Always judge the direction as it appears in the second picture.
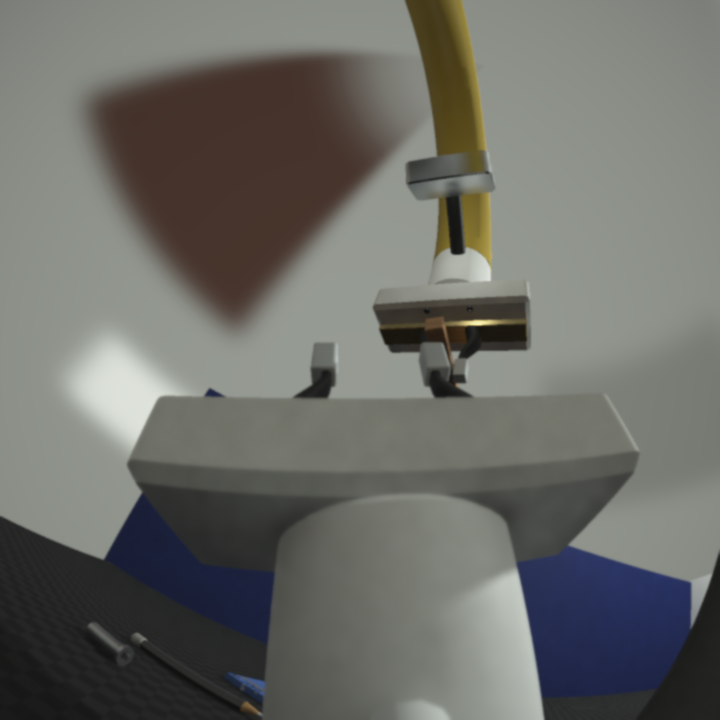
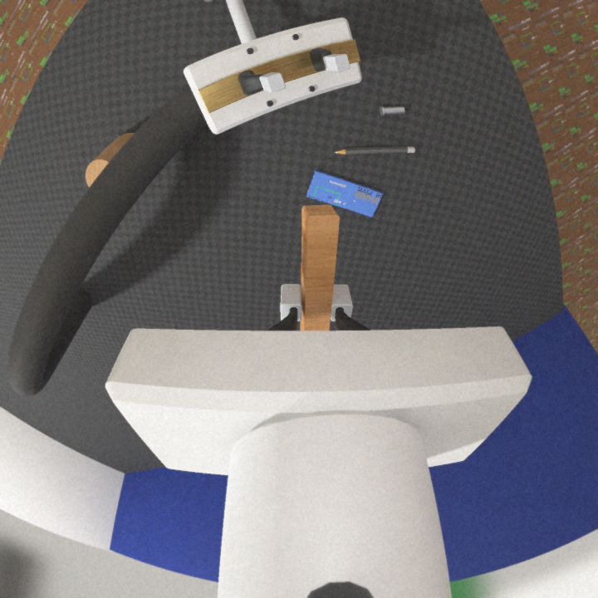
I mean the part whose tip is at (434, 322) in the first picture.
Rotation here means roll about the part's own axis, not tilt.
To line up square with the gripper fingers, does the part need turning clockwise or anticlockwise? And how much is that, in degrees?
8° clockwise
